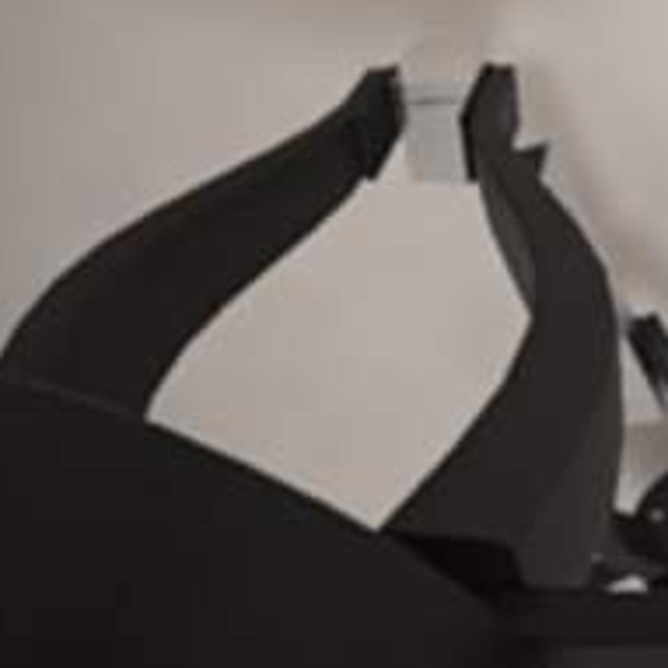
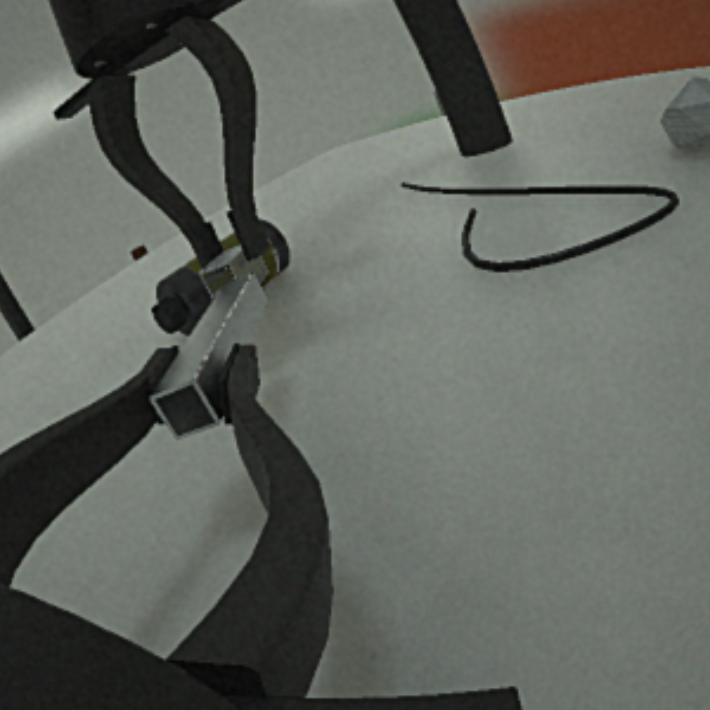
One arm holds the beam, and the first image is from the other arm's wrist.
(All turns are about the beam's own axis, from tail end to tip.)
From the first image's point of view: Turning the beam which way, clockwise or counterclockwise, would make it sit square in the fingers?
Counterclockwise
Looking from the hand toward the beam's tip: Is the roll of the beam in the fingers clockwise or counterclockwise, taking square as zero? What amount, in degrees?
Counterclockwise, 21 deg
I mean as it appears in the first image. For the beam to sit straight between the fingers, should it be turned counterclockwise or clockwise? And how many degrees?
Counterclockwise, 21 deg
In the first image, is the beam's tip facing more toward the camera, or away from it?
Toward
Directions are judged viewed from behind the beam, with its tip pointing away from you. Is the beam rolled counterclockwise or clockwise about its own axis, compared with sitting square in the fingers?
Counterclockwise
